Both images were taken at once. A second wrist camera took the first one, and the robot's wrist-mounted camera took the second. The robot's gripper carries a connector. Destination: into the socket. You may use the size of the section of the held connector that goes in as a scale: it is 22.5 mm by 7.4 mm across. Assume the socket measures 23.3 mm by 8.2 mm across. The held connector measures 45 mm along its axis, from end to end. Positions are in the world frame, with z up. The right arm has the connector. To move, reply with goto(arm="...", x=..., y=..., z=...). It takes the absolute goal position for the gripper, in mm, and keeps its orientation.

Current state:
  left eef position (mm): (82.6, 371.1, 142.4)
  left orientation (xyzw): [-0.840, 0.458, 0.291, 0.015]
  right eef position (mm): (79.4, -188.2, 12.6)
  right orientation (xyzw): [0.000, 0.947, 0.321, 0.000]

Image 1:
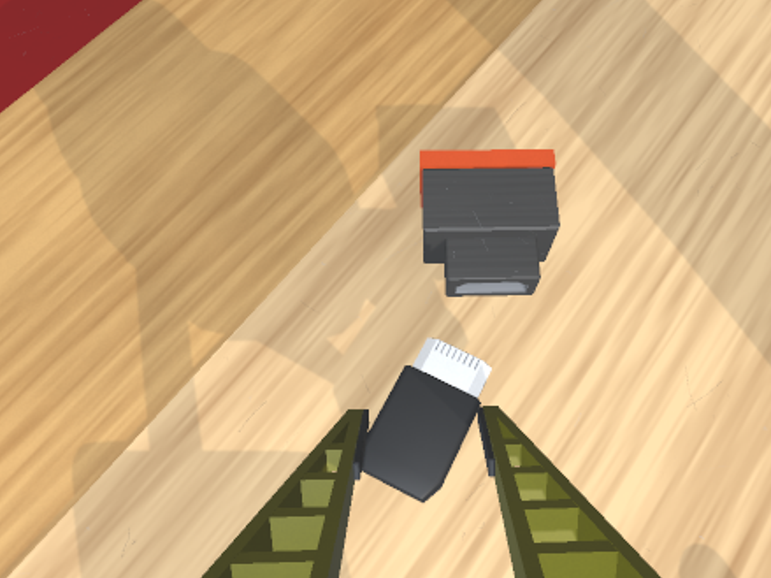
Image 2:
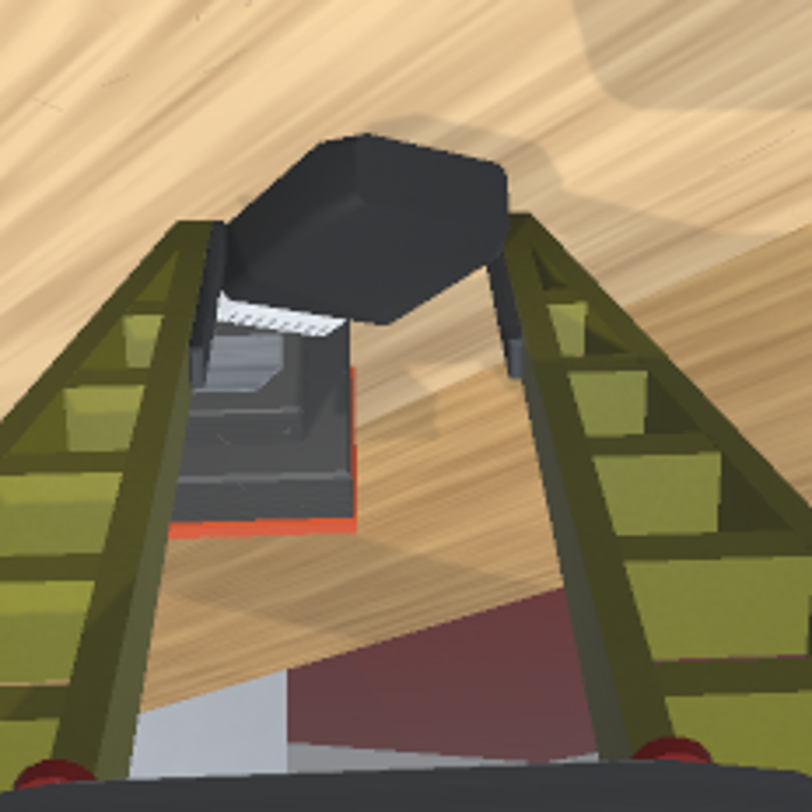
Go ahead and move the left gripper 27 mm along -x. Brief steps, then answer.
Now at (82.6, 371.1, 142.4)
Move by (-27.0, 0.0, 0.0)
x: 82.6 - 27.0 = 55.6
y: 371.1 + 0.0 = 371.1
z: 142.4 + 0.0 = 142.4
So: goto(arm="left", x=55.6, y=371.1, z=142.4)
